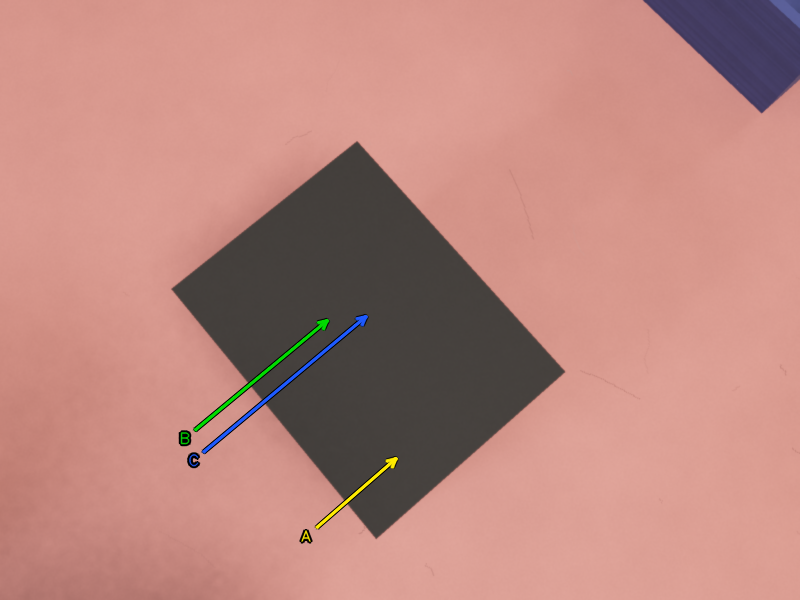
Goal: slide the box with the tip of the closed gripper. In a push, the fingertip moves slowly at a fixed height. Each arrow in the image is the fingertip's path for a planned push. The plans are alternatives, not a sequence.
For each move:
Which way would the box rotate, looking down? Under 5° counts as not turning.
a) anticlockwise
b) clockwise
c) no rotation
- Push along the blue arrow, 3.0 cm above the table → b
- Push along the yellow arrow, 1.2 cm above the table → a
